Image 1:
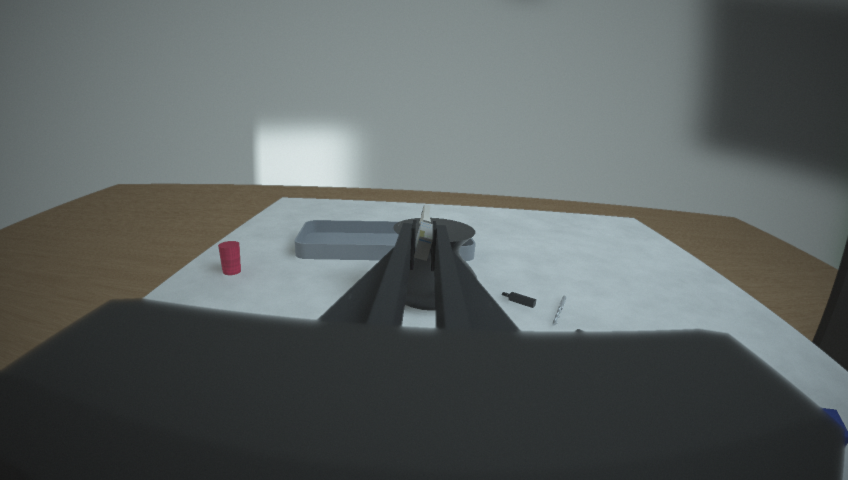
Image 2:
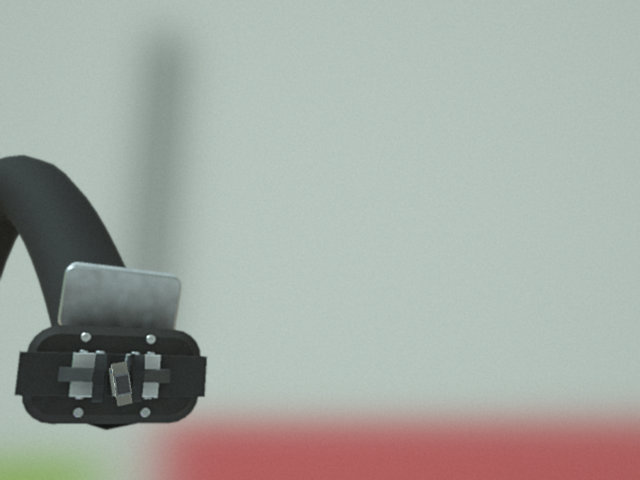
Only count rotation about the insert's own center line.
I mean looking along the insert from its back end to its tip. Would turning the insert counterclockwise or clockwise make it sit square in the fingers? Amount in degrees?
13 degrees counterclockwise
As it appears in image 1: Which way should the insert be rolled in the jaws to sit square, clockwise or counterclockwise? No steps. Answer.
Counterclockwise
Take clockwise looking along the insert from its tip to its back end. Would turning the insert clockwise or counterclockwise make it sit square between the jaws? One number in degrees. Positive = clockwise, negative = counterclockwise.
13
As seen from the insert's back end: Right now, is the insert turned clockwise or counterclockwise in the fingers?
Clockwise
